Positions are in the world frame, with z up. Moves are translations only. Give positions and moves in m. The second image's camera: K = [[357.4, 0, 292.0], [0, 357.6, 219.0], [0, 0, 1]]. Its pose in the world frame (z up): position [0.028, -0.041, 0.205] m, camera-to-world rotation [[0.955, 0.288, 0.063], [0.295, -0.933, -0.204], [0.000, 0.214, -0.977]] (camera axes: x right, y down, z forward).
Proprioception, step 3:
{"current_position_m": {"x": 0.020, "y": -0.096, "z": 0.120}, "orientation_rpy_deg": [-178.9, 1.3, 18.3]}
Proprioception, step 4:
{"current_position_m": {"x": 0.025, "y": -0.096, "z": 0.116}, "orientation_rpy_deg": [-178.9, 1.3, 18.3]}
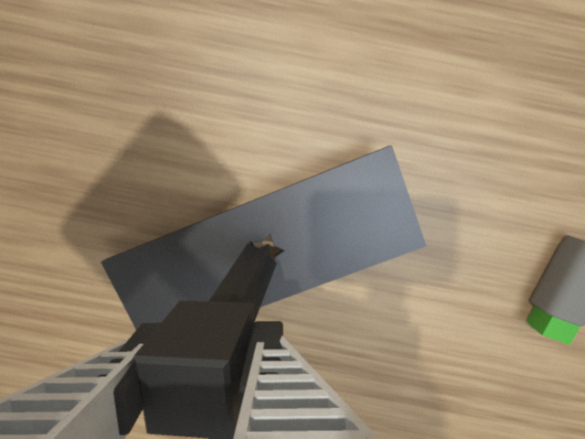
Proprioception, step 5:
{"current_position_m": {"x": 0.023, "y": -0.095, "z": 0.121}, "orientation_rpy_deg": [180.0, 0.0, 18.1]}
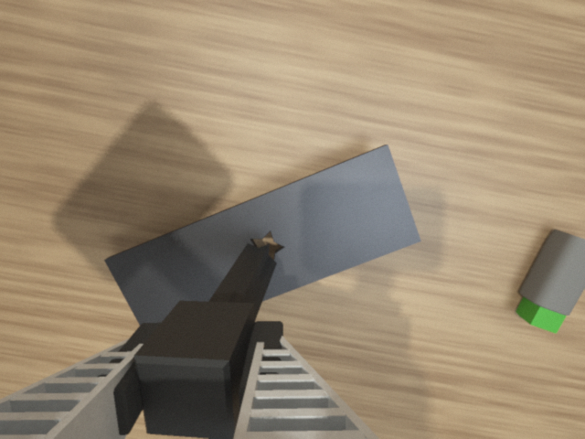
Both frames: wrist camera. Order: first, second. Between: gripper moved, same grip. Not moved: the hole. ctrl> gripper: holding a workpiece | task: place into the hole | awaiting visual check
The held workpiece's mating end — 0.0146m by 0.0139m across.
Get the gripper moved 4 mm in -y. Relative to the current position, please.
{"x": 0.000, "y": -0.004, "z": 0.000}
